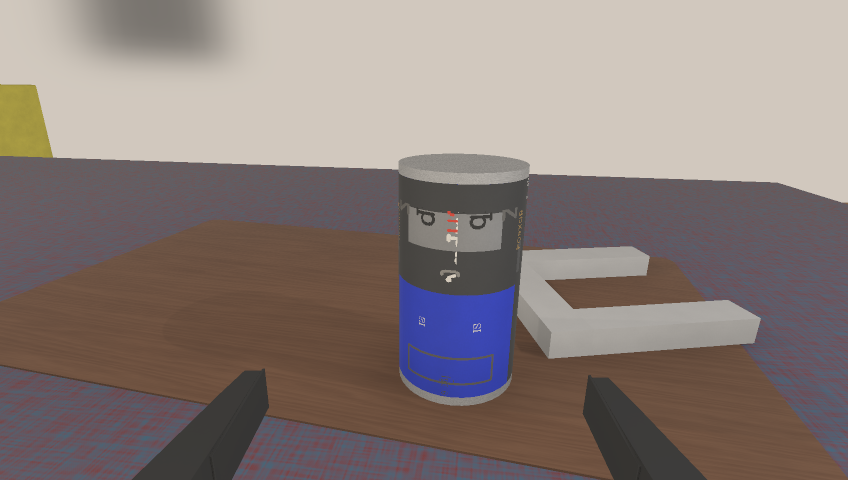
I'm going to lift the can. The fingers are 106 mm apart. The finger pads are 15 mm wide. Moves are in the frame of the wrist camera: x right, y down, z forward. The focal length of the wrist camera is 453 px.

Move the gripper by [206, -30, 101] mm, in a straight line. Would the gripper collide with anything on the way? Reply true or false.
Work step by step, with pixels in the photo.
Path of the gripper's tip: [425, 391] to [795, 276]
Height above the table: 61 mm to 61 mm
Nothing is in the way.
Answer: false

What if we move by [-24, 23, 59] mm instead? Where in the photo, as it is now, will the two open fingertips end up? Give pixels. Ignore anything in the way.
[259, 395] and [488, 400]

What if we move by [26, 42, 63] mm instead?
[368, 433] and [593, 438]

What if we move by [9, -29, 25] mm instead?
[313, 292] and [586, 297]

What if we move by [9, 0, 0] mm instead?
[293, 387] and [611, 394]

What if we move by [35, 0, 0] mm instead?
[372, 387] and [691, 394]

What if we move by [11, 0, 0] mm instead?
[299, 387] and [618, 394]

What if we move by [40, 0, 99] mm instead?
[401, 329] and [593, 333]
